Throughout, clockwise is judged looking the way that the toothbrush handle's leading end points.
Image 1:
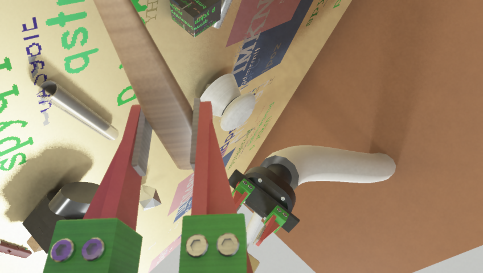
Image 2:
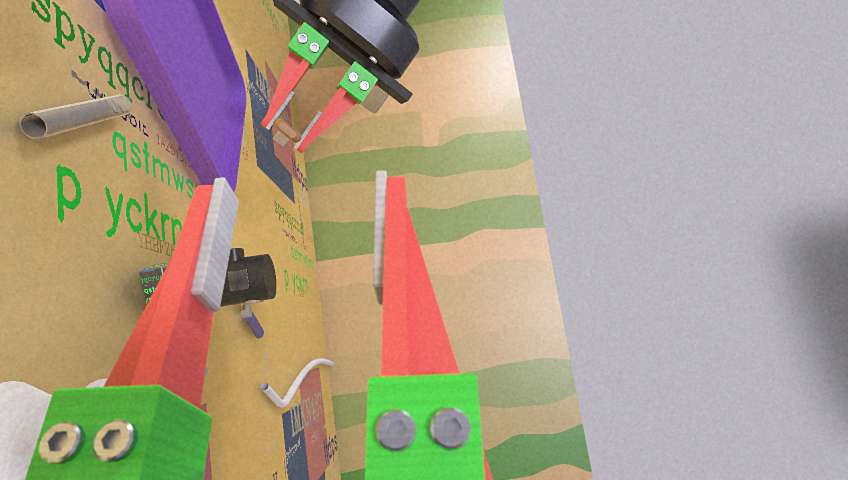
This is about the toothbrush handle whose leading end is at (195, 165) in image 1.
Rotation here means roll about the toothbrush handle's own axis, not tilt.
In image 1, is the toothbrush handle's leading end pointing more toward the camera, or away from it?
Away

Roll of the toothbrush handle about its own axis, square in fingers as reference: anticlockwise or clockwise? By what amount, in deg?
Anticlockwise, 3.1 degrees
